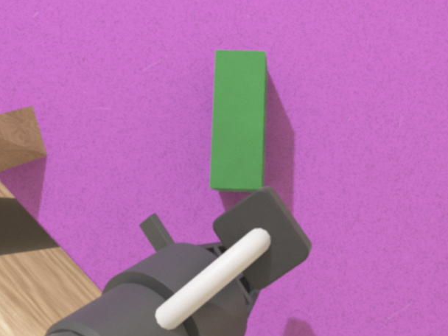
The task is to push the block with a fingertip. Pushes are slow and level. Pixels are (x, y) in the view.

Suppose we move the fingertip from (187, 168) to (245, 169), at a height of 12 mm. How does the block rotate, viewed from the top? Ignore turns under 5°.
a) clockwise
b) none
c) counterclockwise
c
